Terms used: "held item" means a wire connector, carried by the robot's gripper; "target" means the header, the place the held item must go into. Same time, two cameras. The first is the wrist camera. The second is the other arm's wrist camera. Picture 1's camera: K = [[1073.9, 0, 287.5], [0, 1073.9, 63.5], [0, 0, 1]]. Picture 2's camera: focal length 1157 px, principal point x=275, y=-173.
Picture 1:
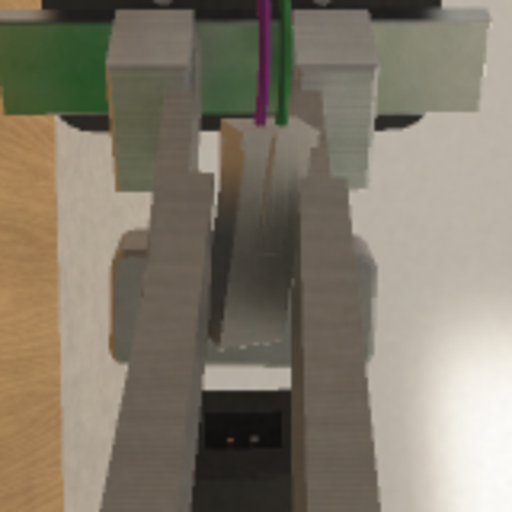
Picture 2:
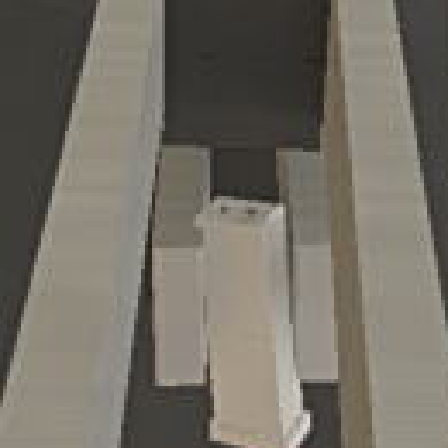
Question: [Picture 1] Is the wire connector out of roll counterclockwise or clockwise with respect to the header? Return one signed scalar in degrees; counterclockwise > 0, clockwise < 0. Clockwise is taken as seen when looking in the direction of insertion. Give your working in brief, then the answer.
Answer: Across its tip, its midline runs from x=209, y=341 to x=272, y=332
Matched to the header, that would run from x=206, y=333 to x=276, y=340
So it's rolled about 26° counterclockwise
Final answer: +26
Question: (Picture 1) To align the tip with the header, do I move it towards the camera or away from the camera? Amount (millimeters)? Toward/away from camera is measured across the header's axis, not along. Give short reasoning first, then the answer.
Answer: Tip at x=241, y=336, header at x=242, y=430
Gap along the axis ≈ 7.4 mm
Pushed straight in, it lands at x=241, y=381
Its miss has a component of 48.4 px away from the camera
Scale that way ≈ 5.59 px/mm
Offset = 48.4 / 5.59 = 8.7 mm
Final answer: towards, 8.7 mm
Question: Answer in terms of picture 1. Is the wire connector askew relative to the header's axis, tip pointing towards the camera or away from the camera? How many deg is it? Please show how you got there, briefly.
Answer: If it were straight, the wire connector would be seen about 51° from end-on
It's seen about 63° from end-on
Its tail end leans 63 - 51 = 12° away from the camera, so its tip points towards the camera
Final answer: towards, 12 degrees
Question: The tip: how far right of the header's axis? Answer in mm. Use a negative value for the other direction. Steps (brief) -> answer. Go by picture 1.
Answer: Tip at x=241, y=336, header at x=242, y=430
Gap along the axis ≈ 7.4 mm
Pushed straight in, it lands at x=241, y=381
Its miss has a component of 0.4 px left
Scale that way ≈ 7.88 px/mm
Offset = 0.4 / 7.88 = 0.1 mm
Final answer: -0.1
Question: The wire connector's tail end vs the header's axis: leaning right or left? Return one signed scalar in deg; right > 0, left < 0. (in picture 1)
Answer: +7
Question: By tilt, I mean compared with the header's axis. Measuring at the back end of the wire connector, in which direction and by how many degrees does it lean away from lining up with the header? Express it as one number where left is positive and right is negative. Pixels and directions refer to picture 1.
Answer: -7°
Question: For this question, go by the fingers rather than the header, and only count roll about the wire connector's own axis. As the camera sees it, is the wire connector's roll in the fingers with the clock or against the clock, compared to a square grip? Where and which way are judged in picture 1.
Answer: against the clock
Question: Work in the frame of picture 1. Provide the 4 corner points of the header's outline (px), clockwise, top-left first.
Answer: x=204, y=413, x=280, y=411, x=282, y=448, x=202, y=449
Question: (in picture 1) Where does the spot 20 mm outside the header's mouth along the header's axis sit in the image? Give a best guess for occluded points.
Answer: x=241, y=298
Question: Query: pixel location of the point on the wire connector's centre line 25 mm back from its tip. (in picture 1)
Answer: x=266, y=151
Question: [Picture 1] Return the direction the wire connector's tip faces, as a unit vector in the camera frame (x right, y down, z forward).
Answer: [-0.13, 0.97, 0.22]
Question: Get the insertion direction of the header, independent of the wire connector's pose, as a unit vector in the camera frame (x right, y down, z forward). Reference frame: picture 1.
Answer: [-0.01, 0.91, 0.42]
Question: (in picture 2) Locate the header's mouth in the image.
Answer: x=243, y=114
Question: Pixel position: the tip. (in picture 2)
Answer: x=239, y=210
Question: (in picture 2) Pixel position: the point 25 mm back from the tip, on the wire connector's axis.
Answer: x=258, y=407
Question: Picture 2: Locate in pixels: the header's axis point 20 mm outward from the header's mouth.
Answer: x=238, y=249
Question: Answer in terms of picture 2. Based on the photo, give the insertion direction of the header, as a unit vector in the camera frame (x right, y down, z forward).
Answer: [0.04, -0.95, -0.32]
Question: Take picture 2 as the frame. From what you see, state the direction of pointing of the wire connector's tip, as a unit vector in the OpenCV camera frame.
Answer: [-0.09, -0.99, -0.12]
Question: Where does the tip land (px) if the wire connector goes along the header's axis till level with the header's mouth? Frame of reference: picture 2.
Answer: x=241, y=156
